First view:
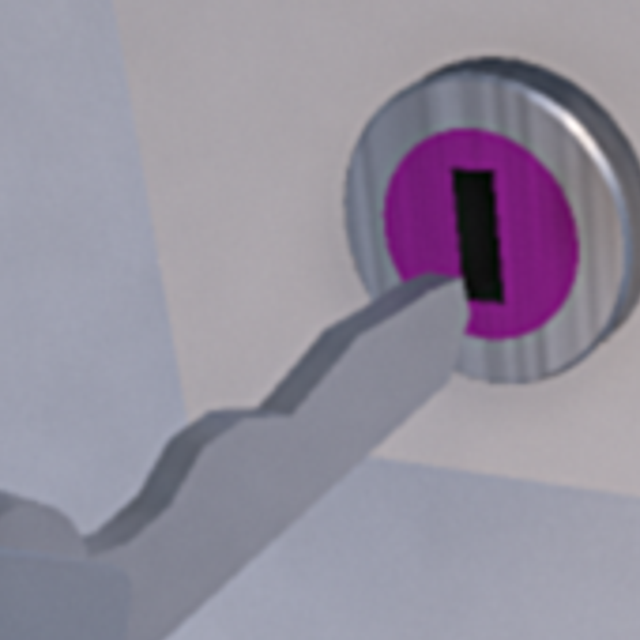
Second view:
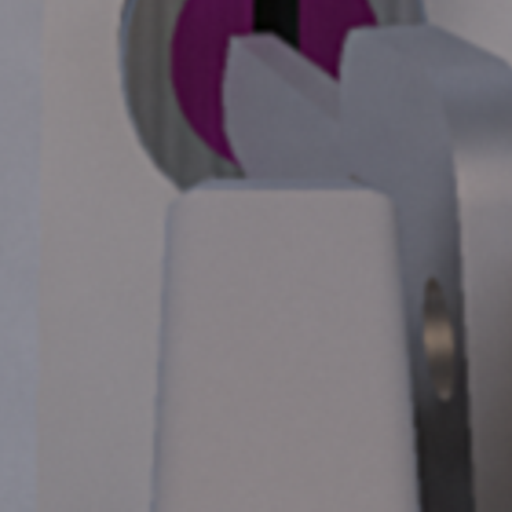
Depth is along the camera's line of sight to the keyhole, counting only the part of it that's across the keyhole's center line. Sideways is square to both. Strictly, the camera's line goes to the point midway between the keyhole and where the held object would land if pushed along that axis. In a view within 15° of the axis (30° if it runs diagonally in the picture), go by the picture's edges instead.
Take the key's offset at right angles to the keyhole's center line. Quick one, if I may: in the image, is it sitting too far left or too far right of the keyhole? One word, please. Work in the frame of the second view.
left
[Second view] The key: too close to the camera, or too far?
Too close
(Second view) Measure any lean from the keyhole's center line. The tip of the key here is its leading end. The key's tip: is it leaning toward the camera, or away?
away
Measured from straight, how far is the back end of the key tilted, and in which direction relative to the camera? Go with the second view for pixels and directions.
8°, toward the camera
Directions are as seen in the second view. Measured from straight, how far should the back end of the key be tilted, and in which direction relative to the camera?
8°, away from the camera
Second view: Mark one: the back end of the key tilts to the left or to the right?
right
